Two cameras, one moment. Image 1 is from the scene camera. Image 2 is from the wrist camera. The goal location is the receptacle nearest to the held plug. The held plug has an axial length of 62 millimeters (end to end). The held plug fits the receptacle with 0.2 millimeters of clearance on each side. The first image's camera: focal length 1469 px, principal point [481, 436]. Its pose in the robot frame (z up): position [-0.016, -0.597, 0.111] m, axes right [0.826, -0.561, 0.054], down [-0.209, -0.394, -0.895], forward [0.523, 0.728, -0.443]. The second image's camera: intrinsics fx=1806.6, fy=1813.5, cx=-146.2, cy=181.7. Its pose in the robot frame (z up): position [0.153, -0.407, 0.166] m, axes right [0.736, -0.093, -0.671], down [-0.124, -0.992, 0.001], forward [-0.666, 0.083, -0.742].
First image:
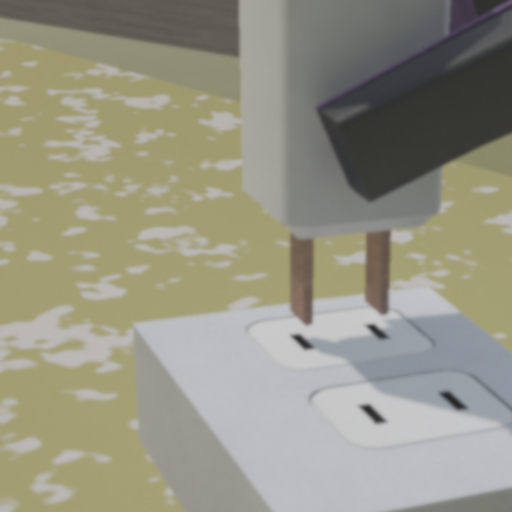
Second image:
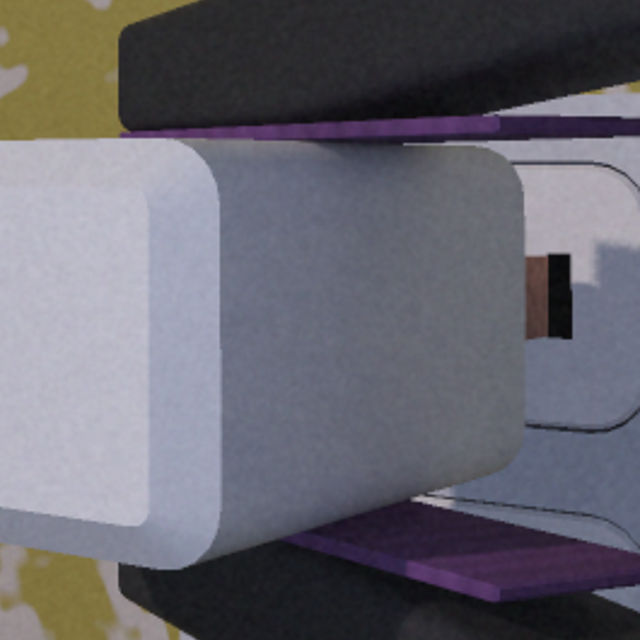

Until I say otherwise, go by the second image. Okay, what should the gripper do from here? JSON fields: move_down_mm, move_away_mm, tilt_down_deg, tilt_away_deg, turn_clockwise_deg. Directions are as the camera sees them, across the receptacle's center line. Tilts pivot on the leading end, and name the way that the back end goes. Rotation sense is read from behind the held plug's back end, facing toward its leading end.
{"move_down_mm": 0.2, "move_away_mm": 0.0, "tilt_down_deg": 0, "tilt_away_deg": 0, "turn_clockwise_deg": 0}

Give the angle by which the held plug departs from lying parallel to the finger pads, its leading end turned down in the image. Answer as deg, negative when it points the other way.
0
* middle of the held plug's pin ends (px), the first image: [339, 314]
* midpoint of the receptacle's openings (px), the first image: [340, 336]
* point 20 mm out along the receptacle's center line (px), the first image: [341, 215]
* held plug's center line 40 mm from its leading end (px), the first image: [342, 58]
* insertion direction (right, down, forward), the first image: [-0.05, 0.89, 0.44]
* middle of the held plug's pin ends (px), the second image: [462, 292]
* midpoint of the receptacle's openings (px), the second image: [481, 292]
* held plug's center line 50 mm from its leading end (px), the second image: [113, 333]
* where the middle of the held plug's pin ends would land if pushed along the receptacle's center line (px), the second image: [481, 290]
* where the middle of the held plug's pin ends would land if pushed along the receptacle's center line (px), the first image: [339, 336]

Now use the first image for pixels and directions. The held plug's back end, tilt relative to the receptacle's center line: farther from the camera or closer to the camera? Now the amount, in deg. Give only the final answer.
0 degrees
